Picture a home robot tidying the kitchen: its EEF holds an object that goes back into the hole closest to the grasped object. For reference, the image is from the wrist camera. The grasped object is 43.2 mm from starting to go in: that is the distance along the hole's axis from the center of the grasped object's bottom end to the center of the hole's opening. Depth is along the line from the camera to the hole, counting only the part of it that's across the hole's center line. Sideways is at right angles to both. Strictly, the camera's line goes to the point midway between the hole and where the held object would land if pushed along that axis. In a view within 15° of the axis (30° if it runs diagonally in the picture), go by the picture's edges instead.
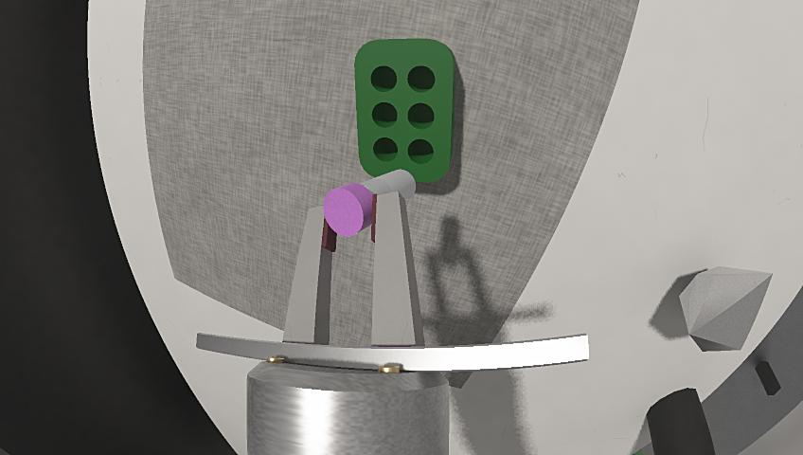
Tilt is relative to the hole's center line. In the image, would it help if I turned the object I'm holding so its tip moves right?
No

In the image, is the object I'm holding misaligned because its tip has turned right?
Yes

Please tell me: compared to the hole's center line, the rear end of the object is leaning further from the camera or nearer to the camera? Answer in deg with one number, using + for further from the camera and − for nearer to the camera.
0

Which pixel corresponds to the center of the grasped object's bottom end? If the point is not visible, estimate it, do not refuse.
(402, 184)

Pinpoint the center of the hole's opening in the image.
(420, 151)

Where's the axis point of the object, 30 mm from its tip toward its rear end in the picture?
(359, 204)

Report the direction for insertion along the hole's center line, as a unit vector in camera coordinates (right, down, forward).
[0.22, -0.49, 0.84]

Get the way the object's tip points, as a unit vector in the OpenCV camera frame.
[0.46, -0.32, 0.83]

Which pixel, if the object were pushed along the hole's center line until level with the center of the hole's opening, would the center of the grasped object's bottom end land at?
(420, 153)
